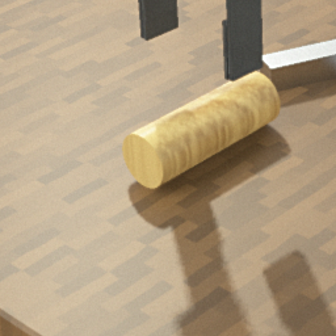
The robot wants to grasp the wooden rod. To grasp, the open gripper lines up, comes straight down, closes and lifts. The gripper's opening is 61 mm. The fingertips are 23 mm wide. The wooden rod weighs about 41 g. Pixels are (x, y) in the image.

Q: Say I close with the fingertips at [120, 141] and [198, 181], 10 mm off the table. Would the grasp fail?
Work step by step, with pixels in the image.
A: Way in: clear.
The fingers overlap it by 21 mm from their tips.
Width at the pads: 30 mm
Once gripped, the pads press on it head-on.
Weight: about 41 g
Center of mass: [203, 127], 34 mm horizontally from the middle of where it's gripped
The pads can hold that.
Answer: No.
